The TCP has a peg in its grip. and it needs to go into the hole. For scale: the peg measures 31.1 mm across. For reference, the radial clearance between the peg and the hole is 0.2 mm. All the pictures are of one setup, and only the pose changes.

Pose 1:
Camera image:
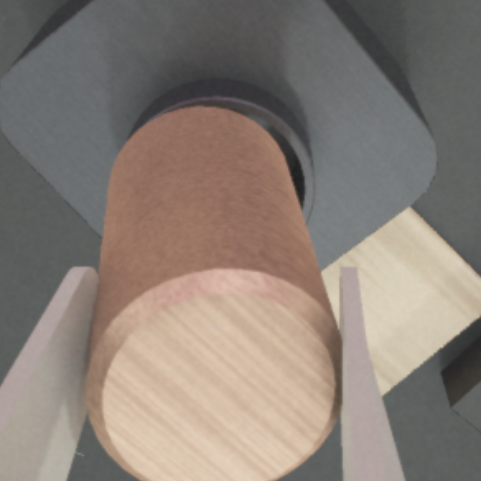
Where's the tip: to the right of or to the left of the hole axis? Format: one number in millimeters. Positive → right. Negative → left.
-2.9
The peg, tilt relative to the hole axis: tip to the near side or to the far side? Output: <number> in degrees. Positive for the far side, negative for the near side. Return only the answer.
1
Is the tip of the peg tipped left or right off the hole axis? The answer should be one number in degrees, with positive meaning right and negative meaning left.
-5
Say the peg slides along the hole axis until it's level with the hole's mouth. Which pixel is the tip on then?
[200, 183]
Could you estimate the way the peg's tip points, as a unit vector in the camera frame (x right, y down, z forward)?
[-0.15, -0.27, 0.95]

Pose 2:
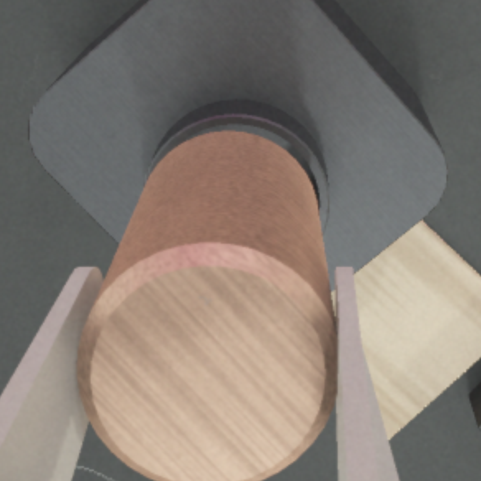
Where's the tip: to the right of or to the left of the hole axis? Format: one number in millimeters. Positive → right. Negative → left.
-0.9
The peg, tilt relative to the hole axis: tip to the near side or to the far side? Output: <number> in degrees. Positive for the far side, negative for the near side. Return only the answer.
4
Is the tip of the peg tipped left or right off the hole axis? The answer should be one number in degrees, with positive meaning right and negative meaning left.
-1
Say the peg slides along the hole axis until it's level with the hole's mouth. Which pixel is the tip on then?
[232, 193]
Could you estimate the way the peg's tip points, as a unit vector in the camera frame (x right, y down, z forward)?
[-0.05, -0.14, 0.99]

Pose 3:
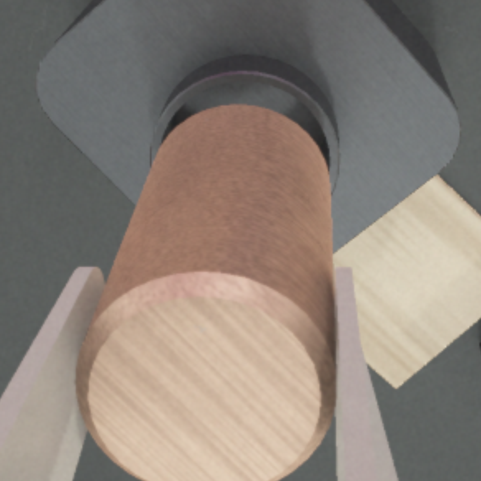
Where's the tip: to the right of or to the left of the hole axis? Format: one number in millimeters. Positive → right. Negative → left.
0.0
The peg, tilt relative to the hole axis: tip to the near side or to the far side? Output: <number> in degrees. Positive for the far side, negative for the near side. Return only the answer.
0
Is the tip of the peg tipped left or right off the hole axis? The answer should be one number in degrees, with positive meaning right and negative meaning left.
0
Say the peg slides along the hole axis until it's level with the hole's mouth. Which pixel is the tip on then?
[244, 162]
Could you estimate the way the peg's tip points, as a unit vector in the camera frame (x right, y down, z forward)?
[0.00, -0.28, 0.96]
